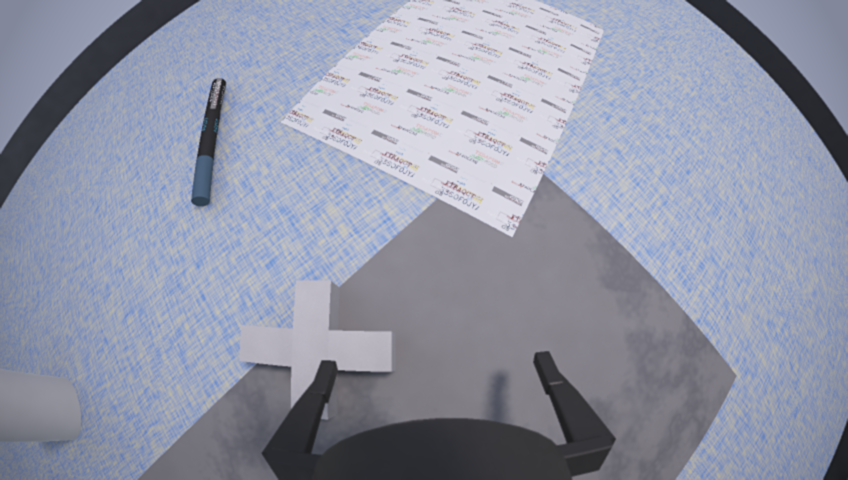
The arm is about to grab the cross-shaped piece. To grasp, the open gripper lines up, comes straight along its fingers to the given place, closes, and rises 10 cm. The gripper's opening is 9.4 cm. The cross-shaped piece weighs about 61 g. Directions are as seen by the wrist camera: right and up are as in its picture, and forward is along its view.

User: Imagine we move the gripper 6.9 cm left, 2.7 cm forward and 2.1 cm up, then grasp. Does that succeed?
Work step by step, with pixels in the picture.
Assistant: Open fingertips: (238, 305) and (393, 306)
Their height above the table: 2.9 cm
Way in: clear.
Between the pads: nothing. They close 1.1 cm short of it.
Answer: No
